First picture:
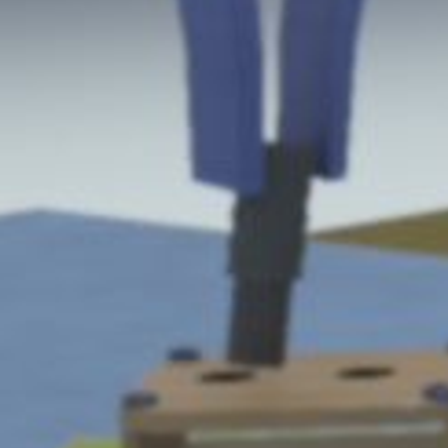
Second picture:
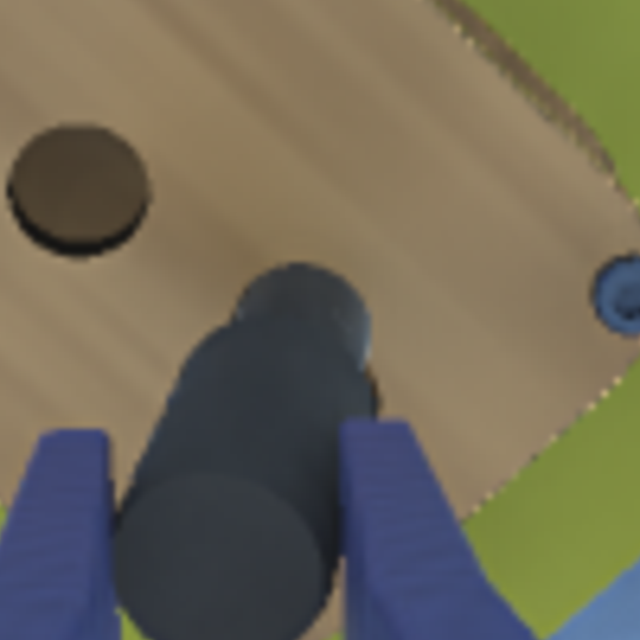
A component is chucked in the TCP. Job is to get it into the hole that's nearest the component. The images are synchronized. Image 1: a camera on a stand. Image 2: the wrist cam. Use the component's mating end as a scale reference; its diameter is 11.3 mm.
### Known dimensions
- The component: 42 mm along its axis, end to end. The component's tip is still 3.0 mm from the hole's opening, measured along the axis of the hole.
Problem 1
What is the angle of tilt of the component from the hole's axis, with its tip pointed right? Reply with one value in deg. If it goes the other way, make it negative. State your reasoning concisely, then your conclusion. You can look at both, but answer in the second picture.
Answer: Tip at (303, 326)
30 mm back along its center line: (246, 487)
If it were straight, that would be at (323, 489)
The difference has a component of 76.7 px left
At about 14.61 px/mm, that's 76.7 / 14.61 = 5.2 mm
Its rear end leans asin(5.2 / 30) = 10° that way, so its tip points right
Answer: 10
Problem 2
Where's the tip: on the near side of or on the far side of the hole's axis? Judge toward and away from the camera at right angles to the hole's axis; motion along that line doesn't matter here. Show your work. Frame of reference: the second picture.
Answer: The second picture: tip at (303, 326), hole at (310, 404)
The first picture: tip at (254, 365), hole at (226, 376)
Let g be the gap along the axis, d the offset away from the second picture's camera, and s the offset to the right in the second picture
s ≈ 0.2 mm
In the second picture it looks -6.3 mm out along the axis: 0.4 g + 0.91 d = -6.3
In the first picture it looks 1.8 mm out along the axis: 0.98 g + 0.14 d - 0.12 s = 1.8
Solving: g = 3.0 mm, d = -8.3 mm
Answer: near side
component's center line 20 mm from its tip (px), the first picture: (265, 259)
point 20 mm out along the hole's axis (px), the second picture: (324, 512)
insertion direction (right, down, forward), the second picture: [0.00, -0.29, 0.96]
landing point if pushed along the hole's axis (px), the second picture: (301, 312)
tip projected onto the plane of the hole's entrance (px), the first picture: (255, 381)
